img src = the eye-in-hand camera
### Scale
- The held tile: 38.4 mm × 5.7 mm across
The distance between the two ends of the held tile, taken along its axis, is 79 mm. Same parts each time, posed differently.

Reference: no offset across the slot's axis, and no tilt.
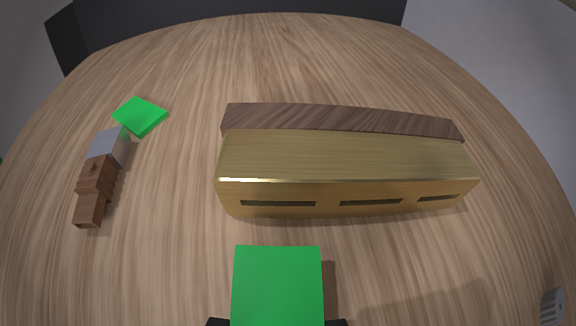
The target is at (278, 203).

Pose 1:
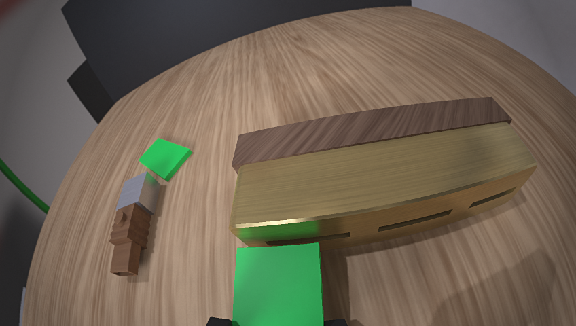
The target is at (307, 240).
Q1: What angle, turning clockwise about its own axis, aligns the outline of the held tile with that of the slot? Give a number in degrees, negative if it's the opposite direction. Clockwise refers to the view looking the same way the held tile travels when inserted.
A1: -1
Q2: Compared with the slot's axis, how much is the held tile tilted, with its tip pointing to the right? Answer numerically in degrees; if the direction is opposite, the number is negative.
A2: 0
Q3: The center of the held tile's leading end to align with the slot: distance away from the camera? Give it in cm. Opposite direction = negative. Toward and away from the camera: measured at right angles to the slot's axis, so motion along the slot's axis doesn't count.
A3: -0.35
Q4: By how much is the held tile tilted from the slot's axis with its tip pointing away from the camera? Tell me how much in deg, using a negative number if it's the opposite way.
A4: -3
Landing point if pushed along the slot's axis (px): (277, 243)

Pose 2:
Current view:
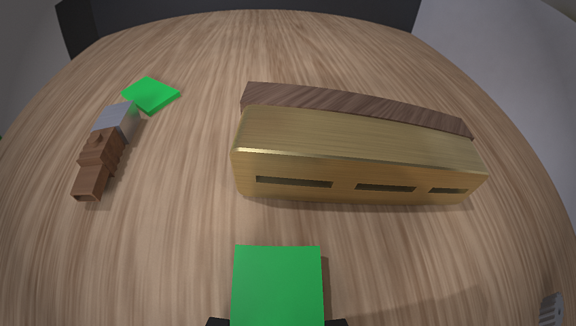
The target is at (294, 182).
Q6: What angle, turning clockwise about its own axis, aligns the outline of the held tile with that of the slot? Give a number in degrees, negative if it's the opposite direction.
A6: 3
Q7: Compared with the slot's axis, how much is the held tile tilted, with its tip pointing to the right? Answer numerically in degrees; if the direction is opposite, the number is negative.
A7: -3
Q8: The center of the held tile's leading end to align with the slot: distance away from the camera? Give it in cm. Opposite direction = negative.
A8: -0.88
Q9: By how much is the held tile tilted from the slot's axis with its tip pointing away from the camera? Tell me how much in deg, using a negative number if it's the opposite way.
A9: 0
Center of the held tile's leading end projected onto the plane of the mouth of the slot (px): (281, 190)

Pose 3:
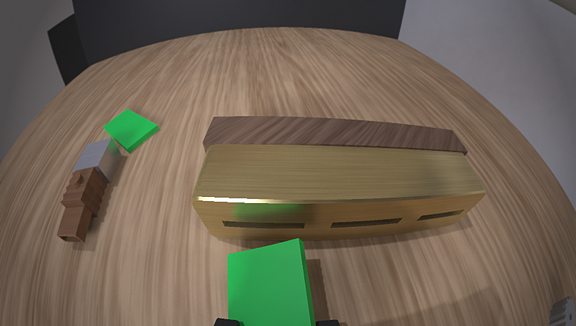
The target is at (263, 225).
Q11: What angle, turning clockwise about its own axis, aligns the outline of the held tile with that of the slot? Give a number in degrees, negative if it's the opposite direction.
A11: 27
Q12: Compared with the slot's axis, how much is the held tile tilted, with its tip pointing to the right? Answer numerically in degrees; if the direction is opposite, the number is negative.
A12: -5
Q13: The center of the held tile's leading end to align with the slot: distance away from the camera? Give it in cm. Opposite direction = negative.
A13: -0.65
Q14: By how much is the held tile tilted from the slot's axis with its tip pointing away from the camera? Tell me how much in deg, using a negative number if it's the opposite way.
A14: 0
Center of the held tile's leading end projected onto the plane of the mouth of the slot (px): (264, 231)

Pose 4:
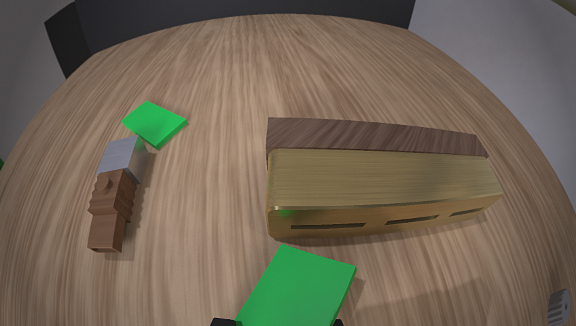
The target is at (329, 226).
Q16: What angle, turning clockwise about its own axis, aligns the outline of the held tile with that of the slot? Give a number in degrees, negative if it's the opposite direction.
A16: 25
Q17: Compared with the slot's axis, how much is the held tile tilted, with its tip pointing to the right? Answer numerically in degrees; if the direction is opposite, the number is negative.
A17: 27
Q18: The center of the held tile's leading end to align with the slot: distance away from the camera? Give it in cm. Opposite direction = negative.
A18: 0.29
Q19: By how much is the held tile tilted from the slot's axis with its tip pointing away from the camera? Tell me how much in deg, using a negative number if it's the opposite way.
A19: 7
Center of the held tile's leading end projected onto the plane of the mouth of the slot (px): (315, 226)

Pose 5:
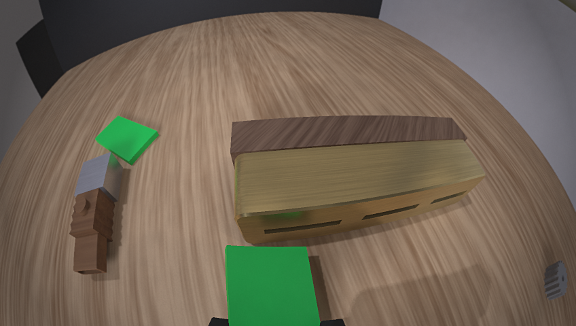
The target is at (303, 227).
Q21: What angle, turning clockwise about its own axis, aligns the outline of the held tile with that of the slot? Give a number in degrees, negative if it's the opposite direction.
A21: -20
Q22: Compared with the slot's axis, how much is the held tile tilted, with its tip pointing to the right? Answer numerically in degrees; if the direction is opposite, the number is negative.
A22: 0
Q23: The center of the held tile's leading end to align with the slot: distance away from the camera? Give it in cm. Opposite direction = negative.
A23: 0.21
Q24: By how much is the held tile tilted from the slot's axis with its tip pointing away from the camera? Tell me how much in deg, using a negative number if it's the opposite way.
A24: 2
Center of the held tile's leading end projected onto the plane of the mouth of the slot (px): (265, 231)

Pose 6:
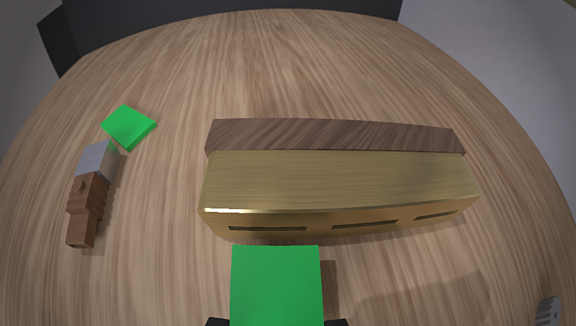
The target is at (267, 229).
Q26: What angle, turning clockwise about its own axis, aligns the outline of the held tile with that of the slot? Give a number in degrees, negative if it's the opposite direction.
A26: -2
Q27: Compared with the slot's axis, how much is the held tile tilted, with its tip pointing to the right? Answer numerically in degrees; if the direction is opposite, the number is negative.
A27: 0
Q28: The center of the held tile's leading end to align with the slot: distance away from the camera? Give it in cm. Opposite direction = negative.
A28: 0.45
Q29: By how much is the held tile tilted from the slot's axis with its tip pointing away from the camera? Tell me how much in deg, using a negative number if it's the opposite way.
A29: -1
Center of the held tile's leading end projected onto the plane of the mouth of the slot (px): (275, 226)

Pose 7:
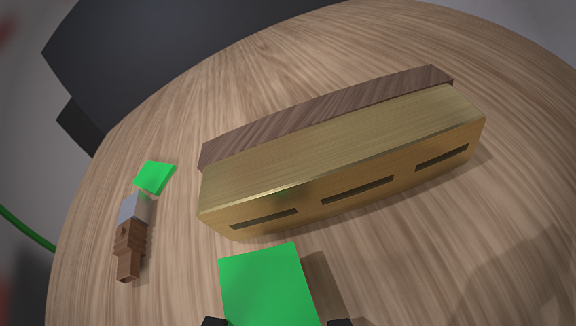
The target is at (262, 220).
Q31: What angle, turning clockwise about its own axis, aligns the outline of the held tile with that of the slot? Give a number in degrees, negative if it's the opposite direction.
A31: -14
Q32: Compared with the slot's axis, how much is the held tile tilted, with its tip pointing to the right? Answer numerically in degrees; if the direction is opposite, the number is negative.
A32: -7
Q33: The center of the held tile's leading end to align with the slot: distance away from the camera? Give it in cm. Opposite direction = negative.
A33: -0.16
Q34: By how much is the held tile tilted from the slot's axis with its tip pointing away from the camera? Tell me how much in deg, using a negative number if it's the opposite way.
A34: 6
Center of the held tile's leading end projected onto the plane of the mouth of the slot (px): (254, 221)
